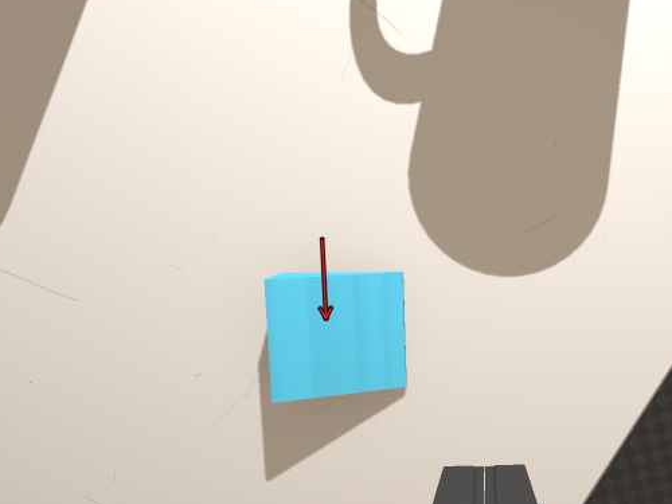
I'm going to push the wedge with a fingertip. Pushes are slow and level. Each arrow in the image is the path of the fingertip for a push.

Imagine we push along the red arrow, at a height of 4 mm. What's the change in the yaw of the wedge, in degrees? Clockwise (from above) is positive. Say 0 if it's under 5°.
0
